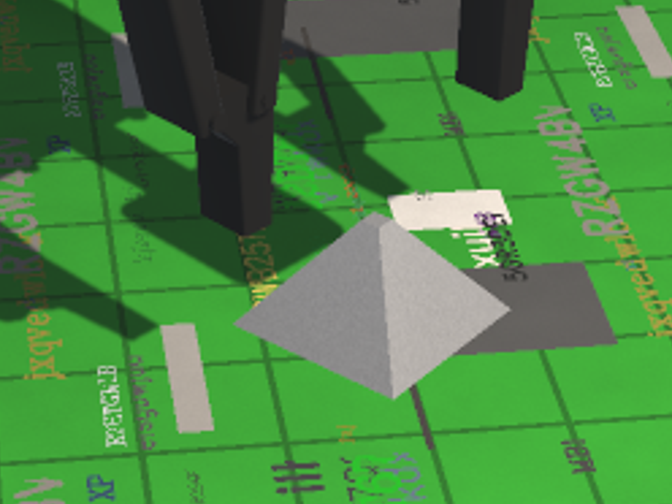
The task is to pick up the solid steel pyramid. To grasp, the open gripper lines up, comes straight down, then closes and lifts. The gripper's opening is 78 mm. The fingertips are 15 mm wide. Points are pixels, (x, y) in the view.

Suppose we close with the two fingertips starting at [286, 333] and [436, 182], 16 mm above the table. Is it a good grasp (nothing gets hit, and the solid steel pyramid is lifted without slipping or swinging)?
No
